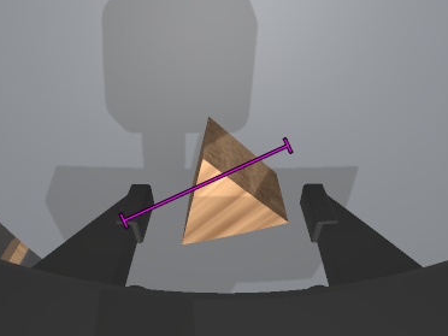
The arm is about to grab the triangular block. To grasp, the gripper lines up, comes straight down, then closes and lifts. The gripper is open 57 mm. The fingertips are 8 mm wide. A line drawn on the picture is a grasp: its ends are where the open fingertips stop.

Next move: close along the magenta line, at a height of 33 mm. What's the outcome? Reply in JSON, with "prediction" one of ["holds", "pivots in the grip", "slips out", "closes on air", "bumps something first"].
{"prediction": "closes on air"}
